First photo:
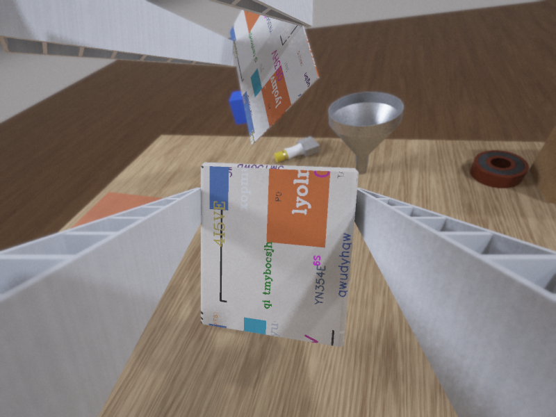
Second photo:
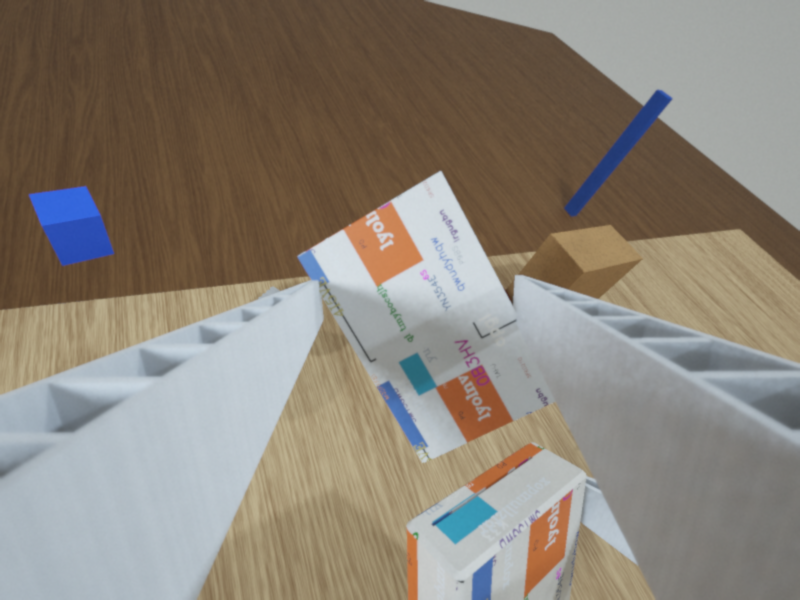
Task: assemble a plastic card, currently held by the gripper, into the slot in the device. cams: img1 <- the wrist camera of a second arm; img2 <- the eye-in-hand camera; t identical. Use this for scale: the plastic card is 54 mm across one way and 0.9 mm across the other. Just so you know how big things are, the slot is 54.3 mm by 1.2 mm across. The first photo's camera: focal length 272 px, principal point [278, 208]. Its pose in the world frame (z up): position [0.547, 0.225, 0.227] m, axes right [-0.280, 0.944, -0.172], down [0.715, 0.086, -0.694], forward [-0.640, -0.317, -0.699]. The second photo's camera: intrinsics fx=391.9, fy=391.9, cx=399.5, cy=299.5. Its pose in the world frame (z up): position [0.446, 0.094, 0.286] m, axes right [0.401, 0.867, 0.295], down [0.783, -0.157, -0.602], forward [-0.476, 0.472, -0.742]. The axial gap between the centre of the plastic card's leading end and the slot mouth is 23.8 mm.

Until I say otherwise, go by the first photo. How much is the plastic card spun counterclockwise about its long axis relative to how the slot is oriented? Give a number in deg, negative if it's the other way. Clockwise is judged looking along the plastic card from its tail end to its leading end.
-40

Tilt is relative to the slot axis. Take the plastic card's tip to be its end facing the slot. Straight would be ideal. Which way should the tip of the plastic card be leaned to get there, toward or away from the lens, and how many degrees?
Away from the lens, 26°

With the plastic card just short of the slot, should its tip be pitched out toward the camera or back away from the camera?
Back away from the camera

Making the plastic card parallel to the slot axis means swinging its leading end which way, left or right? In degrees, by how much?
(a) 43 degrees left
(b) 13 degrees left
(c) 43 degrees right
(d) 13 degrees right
b

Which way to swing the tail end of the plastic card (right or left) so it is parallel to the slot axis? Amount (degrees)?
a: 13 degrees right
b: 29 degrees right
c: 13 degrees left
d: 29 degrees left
a

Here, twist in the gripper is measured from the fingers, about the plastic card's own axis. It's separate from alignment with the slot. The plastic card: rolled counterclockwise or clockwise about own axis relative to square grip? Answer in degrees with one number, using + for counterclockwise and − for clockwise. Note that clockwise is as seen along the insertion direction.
-2
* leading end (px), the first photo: [280, 116]
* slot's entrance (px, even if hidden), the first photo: [278, 165]
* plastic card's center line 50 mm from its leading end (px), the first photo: [262, 39]
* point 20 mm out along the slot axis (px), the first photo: [280, 124]
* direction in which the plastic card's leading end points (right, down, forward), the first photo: [0.20, 0.93, -0.30]
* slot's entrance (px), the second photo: [487, 487]
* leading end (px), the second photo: [490, 431]
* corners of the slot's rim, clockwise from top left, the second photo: [433, 522], [528, 457], [531, 458], [435, 524]
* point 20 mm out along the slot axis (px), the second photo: [489, 441]
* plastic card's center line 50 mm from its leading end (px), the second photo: [421, 310]
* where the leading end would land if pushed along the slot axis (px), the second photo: [487, 487]
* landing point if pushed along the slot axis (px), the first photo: [278, 165]
